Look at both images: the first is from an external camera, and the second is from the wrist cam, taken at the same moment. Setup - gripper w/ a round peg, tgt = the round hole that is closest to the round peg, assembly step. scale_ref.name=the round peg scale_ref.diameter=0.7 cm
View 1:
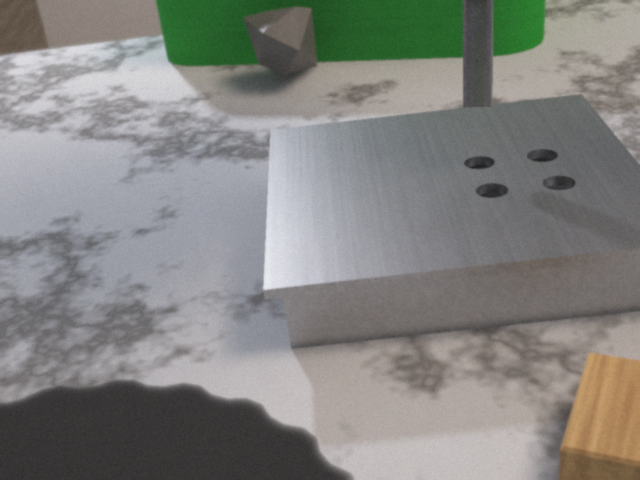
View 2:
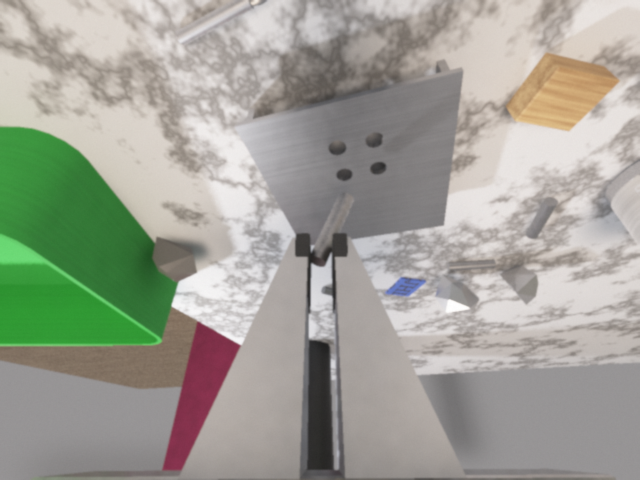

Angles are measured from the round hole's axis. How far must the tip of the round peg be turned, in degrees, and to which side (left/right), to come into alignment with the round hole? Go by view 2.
21 degrees, left
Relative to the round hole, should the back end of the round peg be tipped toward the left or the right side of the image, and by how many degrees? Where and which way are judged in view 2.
Toward the right side, 21 degrees
